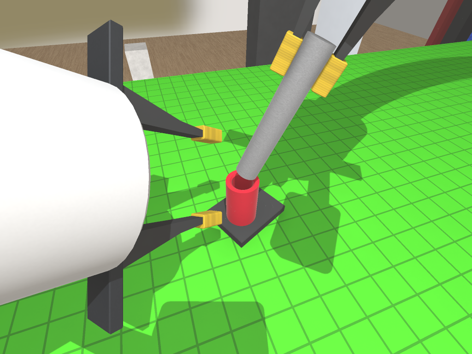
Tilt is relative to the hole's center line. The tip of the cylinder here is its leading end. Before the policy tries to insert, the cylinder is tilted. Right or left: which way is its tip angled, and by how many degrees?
Left, 21 degrees

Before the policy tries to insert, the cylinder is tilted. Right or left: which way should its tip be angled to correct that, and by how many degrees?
Right, 21 degrees

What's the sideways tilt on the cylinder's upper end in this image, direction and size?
Right, 21°

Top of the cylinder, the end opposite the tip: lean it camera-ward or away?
Camera-ward

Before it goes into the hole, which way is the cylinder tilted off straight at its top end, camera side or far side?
Far side

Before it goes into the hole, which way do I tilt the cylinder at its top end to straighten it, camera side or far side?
Camera side

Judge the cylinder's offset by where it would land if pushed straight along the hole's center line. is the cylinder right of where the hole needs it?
yes

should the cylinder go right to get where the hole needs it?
no

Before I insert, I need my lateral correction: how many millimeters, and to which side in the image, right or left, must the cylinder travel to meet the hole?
2.5 mm, left
